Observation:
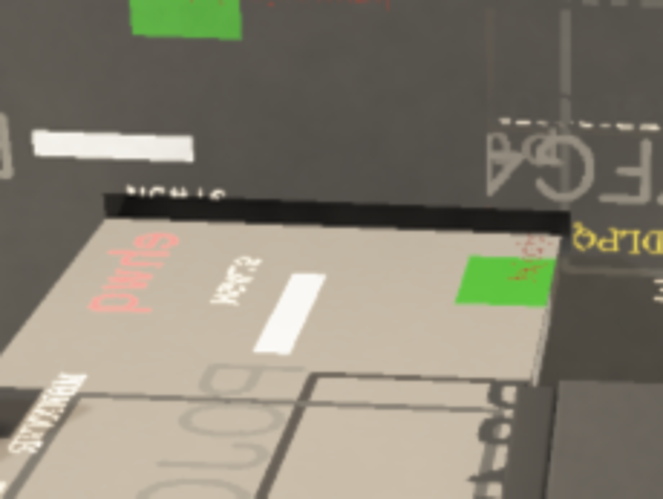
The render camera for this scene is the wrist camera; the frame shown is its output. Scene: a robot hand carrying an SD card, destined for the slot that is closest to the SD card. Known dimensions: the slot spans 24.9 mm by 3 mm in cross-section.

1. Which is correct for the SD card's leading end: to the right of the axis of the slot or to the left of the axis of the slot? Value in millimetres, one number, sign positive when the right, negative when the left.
0

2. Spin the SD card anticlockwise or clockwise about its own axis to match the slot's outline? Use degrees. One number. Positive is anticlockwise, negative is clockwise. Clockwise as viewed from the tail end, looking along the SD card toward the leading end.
0

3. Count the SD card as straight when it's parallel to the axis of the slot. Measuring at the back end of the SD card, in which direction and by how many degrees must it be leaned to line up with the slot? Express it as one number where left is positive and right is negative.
-4°

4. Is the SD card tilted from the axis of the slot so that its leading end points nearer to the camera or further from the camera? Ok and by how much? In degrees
Further, 16°

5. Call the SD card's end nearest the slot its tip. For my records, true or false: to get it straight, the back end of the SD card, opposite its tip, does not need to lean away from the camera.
False

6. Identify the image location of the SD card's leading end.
(333, 245)

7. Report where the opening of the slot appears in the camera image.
(337, 225)

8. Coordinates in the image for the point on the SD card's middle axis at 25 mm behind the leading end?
(225, 471)

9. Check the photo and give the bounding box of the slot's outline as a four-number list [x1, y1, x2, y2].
[102, 192, 570, 257]

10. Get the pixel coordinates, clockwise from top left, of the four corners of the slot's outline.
(102, 192), (570, 211), (569, 257), (107, 239)

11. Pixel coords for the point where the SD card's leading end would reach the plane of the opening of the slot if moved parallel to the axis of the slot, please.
(338, 227)

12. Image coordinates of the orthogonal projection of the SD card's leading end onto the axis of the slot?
(332, 243)
